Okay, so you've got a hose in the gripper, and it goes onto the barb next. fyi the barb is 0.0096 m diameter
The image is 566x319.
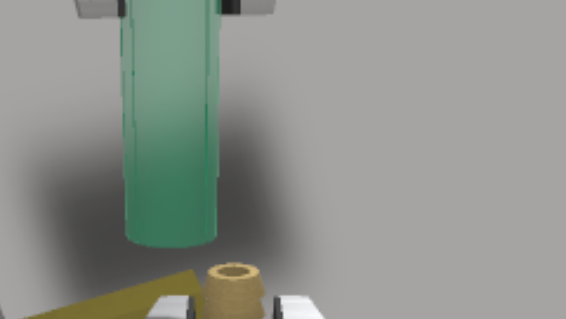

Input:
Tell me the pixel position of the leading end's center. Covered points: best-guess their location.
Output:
(171, 236)

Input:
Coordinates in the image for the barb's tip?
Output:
(233, 271)

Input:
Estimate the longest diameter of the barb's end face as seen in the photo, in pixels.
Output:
50

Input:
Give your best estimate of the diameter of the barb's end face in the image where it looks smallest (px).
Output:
16

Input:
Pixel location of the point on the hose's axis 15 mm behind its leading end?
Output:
(170, 129)

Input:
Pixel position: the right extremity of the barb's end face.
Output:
(258, 270)

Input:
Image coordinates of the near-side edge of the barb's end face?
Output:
(234, 279)

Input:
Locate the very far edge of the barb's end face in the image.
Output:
(232, 263)

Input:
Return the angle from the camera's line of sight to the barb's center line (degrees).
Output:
72

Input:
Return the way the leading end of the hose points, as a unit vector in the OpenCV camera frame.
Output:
[-0.02, 0.92, 0.39]

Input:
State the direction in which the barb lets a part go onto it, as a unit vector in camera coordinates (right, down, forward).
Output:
[0.01, 0.92, 0.39]

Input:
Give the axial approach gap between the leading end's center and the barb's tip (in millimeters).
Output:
5.9

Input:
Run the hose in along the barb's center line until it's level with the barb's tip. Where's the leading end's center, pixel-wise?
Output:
(172, 275)

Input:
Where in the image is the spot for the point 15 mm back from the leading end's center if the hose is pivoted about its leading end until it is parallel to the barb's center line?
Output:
(167, 129)

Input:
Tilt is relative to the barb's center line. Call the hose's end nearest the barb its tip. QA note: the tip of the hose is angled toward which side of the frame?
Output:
Left

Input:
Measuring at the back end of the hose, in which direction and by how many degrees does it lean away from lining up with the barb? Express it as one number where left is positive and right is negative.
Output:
-2°

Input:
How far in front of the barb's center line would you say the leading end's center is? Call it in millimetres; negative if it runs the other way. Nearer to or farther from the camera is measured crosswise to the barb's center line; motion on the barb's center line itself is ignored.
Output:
1.4

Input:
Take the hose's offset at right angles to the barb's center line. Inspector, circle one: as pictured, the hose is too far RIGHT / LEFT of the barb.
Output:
Left

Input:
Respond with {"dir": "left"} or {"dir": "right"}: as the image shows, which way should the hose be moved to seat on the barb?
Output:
{"dir": "right"}

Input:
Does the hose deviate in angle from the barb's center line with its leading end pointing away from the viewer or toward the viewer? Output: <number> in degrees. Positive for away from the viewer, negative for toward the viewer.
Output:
0
